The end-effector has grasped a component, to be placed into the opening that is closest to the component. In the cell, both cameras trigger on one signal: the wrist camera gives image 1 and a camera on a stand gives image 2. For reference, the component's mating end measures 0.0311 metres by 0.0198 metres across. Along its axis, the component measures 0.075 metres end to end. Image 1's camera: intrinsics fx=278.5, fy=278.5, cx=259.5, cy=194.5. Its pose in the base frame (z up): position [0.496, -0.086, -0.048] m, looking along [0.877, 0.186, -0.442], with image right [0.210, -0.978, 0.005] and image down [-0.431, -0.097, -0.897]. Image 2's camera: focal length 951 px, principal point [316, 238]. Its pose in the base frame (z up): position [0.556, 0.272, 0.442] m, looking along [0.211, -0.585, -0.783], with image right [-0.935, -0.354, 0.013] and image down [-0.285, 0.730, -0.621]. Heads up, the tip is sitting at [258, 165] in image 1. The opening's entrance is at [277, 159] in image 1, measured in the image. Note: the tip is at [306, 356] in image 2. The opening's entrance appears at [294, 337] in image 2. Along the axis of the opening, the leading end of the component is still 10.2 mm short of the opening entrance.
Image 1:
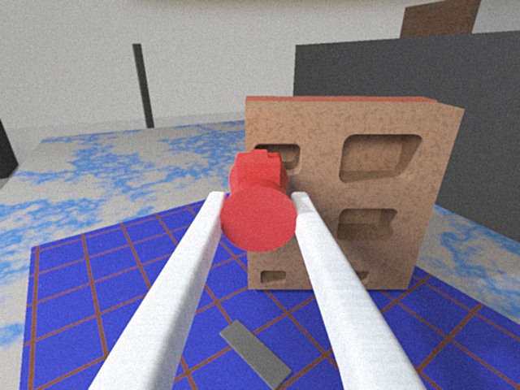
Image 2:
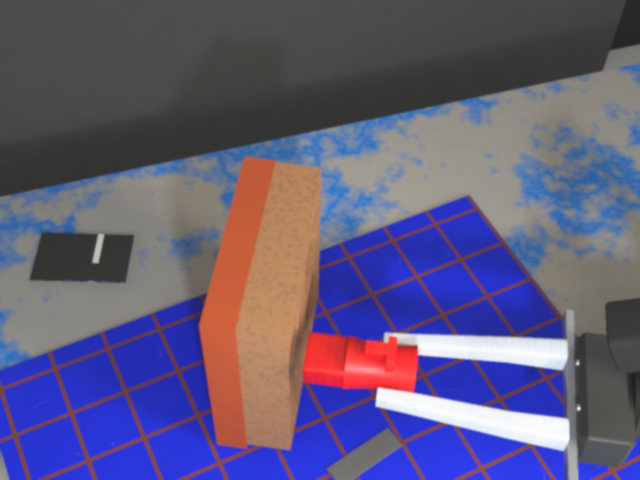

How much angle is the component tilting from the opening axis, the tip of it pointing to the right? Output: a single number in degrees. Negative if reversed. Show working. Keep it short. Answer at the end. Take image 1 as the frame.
Tip at [258, 165]
50 mm back along its center line: [258, 197]
If it were straight, that would be at [258, 197]
The difference has a component of 0.2 px to the right
At about 1.84 px/mm, that's 0.2 / 1.84 = 0.1 mm
Its rear end leans asin(0.1 / 50) = 0° that way
Final answer: 0
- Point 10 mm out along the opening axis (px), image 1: [278, 164]
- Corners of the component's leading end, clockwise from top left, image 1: [237, 152], [279, 152], [278, 177], [237, 177]
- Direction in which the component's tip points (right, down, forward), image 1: [-0.01, -0.44, 0.90]
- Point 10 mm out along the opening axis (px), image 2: [308, 339]
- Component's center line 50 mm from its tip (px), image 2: [378, 366]
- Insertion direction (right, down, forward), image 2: [-0.99, -0.12, 0.08]
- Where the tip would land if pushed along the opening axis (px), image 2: [291, 354]
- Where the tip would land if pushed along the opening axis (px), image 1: [258, 160]
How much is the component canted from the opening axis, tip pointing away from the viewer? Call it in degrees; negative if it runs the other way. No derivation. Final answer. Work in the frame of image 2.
0
